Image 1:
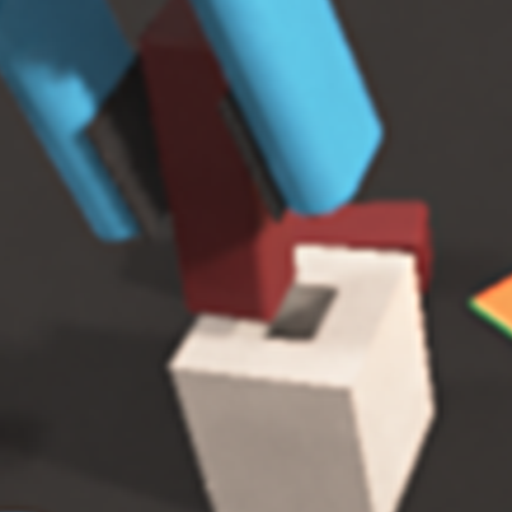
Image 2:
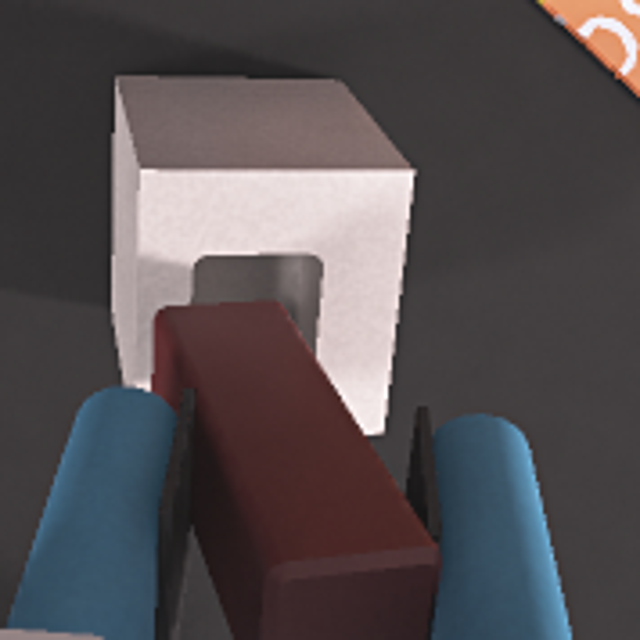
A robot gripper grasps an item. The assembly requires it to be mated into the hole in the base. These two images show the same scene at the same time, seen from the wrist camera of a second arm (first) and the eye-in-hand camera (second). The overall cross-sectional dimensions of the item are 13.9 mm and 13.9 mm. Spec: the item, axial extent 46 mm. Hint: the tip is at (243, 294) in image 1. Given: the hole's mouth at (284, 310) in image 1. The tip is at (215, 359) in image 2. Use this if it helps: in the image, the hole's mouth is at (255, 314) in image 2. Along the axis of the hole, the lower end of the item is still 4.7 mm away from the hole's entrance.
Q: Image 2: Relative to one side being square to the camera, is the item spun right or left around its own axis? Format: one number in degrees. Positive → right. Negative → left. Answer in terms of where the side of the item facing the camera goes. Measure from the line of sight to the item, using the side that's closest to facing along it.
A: 25
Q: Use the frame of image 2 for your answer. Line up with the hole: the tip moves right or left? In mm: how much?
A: 5.6 mm right
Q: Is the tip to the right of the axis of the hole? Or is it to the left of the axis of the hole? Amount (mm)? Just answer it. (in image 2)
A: 5.6 mm left
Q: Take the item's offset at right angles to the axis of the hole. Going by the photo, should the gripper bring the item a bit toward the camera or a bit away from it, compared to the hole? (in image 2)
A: A bit toward the camera, 1.0 mm.
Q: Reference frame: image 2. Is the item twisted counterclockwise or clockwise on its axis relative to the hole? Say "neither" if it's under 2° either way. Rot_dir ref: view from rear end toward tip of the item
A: neither
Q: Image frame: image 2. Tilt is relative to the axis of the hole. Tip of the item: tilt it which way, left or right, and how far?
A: 5° to the right
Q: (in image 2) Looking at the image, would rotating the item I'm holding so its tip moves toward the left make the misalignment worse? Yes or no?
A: Yes
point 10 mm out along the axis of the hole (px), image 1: (273, 258)
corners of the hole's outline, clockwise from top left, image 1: (258, 278), (341, 286), (312, 343), (226, 334)
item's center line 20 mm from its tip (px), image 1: (228, 185)
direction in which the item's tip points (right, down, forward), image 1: [0.04, 0.69, 0.72]
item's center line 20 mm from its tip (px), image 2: (263, 456)
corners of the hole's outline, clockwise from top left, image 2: (193, 254), (324, 253), (314, 370), (188, 374)
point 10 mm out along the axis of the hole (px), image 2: (272, 357)
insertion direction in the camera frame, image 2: [-0.19, -0.44, 0.88]
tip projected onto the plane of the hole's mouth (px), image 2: (209, 339)
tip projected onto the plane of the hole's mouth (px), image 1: (249, 318)
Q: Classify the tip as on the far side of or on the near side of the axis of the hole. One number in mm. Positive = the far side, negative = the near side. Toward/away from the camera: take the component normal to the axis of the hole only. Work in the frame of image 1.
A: -0.2
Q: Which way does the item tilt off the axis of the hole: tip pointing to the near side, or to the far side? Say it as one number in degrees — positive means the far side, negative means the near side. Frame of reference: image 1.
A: 2
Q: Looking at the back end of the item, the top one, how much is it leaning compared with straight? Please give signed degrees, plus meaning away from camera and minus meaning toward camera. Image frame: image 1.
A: -2°
